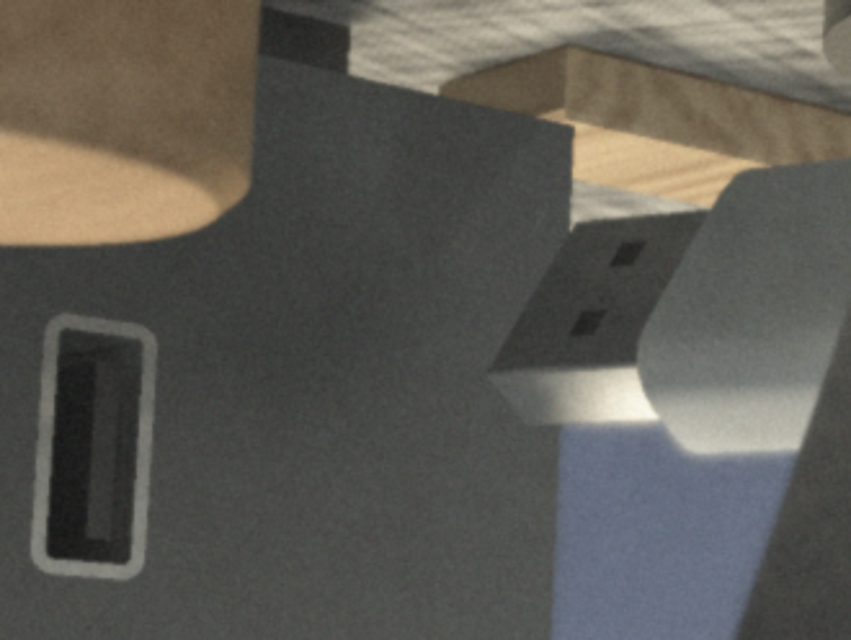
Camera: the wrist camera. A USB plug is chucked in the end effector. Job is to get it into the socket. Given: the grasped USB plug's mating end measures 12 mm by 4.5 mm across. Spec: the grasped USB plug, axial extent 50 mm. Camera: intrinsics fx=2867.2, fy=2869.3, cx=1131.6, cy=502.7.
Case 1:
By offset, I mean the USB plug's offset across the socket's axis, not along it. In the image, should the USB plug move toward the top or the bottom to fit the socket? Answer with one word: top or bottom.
bottom
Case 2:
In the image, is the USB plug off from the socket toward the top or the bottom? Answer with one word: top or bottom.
top
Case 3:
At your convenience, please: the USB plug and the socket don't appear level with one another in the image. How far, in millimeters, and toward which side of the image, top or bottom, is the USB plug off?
Toward the top, 2.5 mm
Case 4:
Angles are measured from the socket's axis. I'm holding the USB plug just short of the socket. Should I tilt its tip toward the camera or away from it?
Away from the camera.
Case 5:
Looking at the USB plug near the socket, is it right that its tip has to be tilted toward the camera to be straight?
No
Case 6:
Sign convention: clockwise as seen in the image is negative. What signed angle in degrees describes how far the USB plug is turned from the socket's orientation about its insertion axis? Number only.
-34.3
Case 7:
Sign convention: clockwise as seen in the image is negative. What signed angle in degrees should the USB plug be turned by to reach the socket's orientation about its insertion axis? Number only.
34.3
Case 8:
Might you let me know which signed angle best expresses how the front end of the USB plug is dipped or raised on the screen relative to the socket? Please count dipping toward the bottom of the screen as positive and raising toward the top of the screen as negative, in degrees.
-4.4°
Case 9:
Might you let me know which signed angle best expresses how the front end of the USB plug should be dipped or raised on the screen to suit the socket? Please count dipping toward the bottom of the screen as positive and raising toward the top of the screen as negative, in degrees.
+4.4°
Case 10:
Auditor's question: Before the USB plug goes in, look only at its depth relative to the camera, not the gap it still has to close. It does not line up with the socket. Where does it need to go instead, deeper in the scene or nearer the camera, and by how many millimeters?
Nearer the camera, 22.9 mm
